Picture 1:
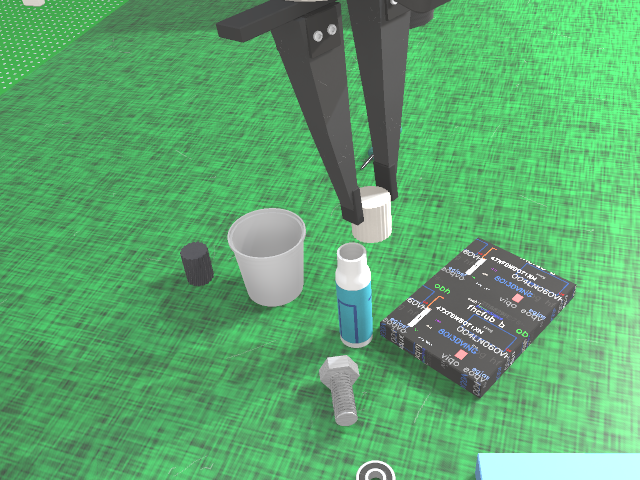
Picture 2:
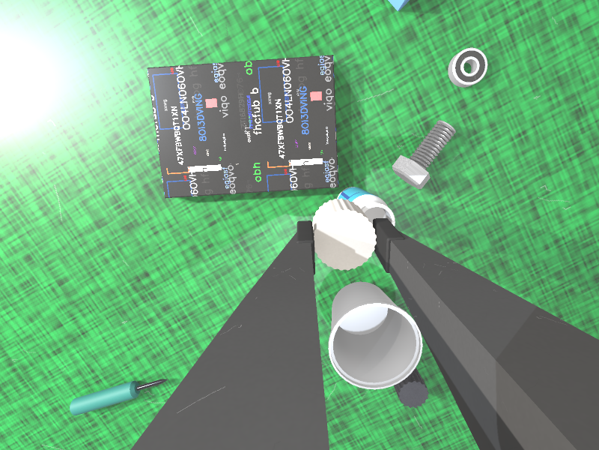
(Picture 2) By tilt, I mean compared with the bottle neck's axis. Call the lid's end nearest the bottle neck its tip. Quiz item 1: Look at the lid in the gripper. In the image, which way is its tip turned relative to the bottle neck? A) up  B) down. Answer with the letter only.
A

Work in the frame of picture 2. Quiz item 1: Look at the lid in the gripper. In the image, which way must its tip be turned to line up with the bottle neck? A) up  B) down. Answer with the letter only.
B

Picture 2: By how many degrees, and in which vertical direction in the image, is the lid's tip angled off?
3° up

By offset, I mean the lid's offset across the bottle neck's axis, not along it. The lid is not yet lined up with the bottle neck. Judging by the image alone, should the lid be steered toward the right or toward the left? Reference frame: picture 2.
Toward the right

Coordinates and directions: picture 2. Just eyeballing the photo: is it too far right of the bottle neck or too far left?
It's too far left.

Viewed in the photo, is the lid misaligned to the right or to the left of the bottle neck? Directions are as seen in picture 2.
Left
